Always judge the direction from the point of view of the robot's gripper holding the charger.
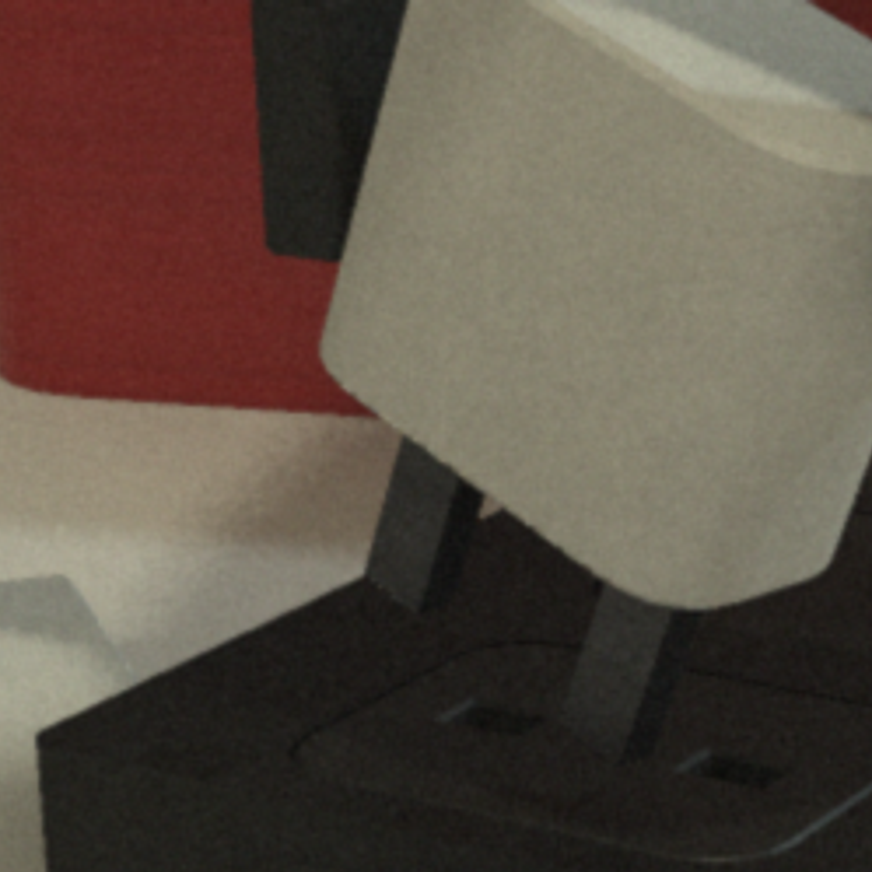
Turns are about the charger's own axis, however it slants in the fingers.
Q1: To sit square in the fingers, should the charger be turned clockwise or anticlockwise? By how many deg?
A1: 10° anticlockwise

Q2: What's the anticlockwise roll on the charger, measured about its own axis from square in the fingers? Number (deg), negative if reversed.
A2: -10
